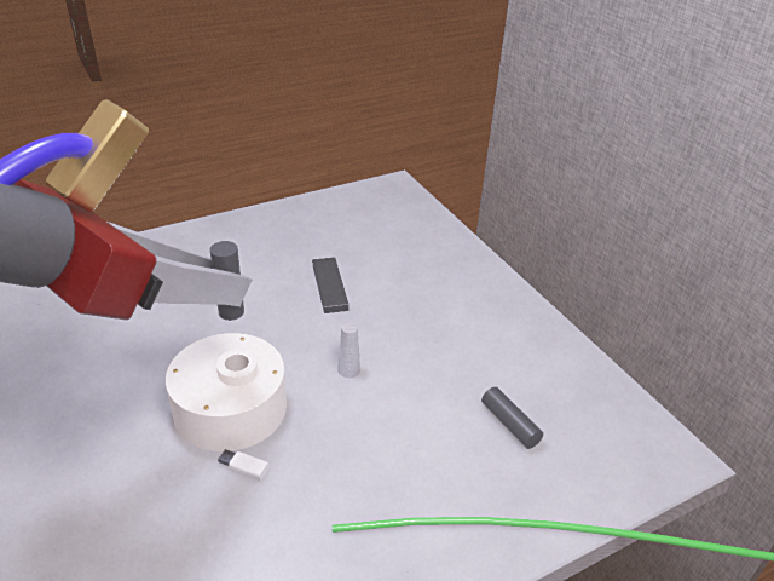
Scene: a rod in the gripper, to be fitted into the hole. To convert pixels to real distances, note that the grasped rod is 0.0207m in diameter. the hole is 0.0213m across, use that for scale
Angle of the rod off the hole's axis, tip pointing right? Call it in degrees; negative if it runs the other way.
0
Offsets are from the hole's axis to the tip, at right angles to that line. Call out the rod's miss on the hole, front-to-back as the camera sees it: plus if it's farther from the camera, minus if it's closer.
-10.3 mm
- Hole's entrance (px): (236, 362)
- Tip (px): (231, 312)
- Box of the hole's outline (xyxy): [224, 354, 248, 371]
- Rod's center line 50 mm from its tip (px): (225, 261)
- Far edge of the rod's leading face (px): (230, 304)
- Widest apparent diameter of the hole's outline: 25 px
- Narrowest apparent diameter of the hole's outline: 17 px
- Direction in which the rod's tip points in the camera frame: [-0.04, 0.78, 0.62]
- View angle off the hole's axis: 46°
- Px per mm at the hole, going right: 1.2
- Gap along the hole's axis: 66.2 mm
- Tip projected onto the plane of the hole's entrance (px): (238, 370)
